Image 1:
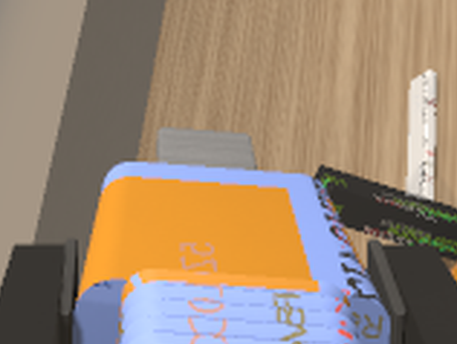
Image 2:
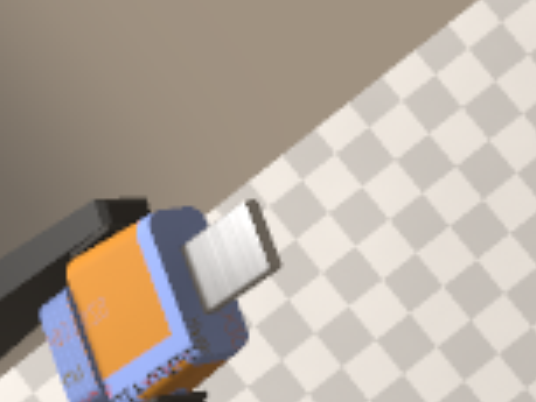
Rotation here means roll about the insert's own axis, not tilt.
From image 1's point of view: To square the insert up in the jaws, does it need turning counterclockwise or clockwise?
counterclockwise
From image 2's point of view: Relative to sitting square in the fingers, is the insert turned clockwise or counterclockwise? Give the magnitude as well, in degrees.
4.7° counterclockwise
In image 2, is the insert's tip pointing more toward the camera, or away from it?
toward
